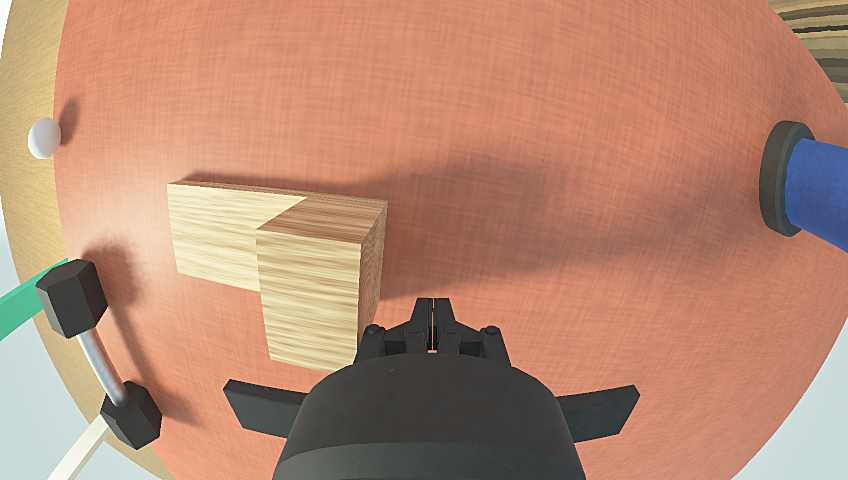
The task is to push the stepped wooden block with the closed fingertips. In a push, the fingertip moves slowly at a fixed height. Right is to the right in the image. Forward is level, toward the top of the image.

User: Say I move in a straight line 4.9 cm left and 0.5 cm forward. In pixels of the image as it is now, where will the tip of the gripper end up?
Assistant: [328, 297]

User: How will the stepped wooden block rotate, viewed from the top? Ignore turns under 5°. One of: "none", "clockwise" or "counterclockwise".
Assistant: clockwise
